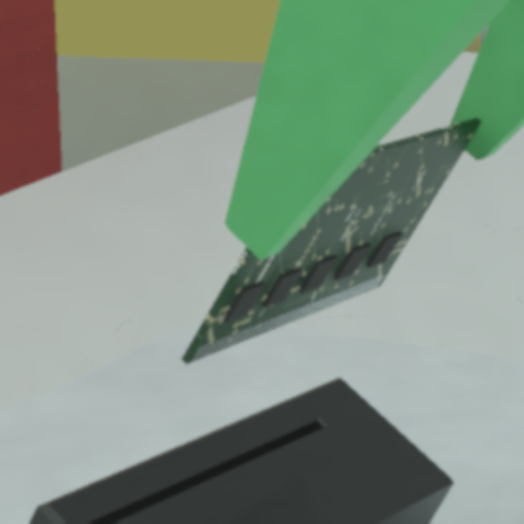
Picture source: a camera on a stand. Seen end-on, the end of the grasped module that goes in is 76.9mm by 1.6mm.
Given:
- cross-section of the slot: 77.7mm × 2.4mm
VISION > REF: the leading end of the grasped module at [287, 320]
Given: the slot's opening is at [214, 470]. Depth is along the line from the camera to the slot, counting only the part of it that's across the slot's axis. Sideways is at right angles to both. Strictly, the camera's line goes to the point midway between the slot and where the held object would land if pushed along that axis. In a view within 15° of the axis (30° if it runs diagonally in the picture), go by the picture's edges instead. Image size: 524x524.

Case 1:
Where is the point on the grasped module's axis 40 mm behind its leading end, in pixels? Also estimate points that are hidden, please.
[382, 163]
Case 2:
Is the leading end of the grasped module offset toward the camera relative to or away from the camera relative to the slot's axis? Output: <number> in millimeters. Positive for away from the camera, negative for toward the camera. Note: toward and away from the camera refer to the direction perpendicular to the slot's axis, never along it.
-2.9
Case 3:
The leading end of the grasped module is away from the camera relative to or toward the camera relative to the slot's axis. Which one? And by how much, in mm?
Toward, 2.9 mm
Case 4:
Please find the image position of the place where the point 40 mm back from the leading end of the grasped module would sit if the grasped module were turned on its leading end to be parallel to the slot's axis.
[370, 165]
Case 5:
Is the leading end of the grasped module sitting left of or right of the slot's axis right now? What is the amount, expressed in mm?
Left, 1.2 mm
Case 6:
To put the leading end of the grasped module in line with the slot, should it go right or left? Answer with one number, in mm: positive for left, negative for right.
-1.2
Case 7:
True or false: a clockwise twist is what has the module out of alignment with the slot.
False
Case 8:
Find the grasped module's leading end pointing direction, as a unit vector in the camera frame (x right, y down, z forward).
[-0.43, 0.82, 0.39]
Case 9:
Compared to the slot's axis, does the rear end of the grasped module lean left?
No
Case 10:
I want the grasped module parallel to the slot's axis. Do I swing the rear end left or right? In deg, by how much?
Left, 3 degrees
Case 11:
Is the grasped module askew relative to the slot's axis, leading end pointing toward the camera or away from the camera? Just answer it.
Toward
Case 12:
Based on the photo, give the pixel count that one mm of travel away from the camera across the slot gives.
2.8
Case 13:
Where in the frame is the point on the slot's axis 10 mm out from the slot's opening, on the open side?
[232, 436]
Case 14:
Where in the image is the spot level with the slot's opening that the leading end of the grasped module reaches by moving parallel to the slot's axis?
[205, 475]
